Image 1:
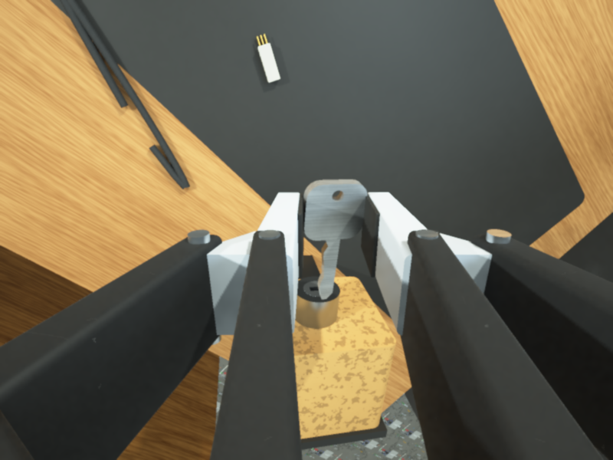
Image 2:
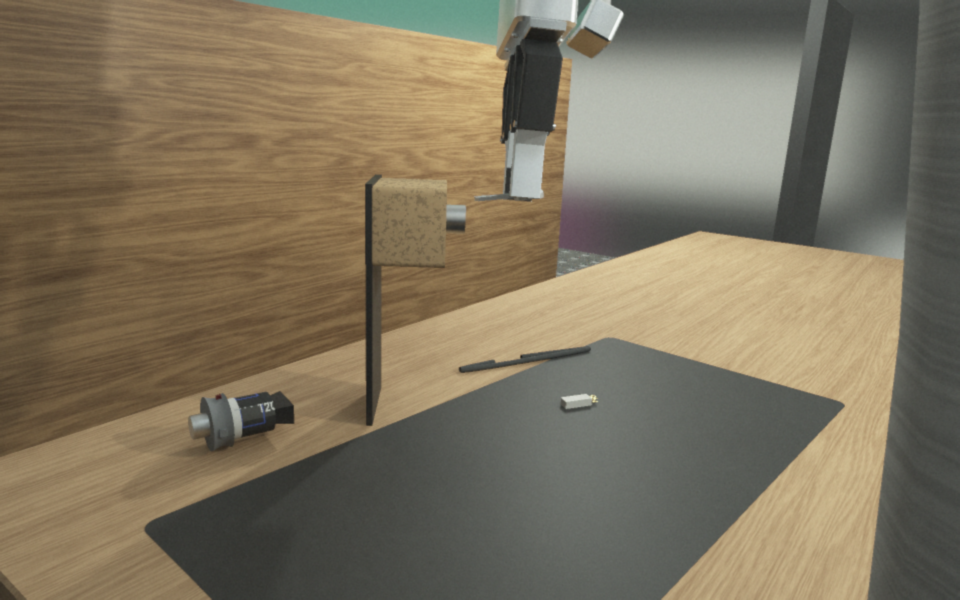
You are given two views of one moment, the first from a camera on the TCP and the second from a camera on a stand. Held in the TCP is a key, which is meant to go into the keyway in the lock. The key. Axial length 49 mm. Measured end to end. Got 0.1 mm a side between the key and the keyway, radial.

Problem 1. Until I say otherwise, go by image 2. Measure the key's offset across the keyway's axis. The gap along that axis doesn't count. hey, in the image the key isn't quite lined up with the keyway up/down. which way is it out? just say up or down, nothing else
up

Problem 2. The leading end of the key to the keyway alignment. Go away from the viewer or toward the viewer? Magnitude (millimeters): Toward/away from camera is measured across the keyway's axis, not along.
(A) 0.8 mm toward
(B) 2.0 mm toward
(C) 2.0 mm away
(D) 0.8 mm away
D

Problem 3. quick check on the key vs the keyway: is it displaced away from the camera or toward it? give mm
toward the camera, 0.8 mm

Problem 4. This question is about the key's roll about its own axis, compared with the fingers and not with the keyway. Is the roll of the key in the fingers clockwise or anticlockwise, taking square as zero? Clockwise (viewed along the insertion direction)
anticlockwise

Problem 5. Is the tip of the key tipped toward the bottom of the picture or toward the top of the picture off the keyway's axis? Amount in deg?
down, 7 degrees

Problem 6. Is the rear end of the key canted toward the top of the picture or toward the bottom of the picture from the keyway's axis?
up

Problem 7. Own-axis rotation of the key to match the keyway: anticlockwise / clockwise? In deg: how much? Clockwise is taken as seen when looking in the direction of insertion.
clockwise, 3 degrees
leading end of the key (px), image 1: (323, 296)
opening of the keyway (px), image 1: (317, 288)
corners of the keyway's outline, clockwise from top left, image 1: (309, 287), (323, 286), (325, 290), (310, 291)
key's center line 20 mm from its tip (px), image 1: (328, 255)
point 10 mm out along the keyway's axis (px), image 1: (318, 269)
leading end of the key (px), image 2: (474, 198)
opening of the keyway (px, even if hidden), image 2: (465, 219)
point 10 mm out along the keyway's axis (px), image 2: (479, 220)
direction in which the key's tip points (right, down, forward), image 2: [-1.00, 0.09, -0.03]
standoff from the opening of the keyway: 6.1 mm
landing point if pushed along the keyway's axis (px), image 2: (465, 198)
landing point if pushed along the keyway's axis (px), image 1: (321, 309)

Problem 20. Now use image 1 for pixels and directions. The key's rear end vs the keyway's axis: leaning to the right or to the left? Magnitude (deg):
right, 1 degree

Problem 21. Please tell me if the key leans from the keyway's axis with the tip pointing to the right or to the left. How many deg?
left, 1 degree
